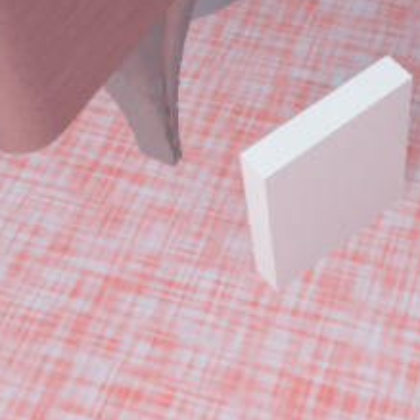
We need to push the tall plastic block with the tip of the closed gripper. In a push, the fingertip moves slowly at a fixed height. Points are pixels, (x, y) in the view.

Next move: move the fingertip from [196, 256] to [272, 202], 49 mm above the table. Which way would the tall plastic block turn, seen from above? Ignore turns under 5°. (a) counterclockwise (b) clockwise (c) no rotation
c
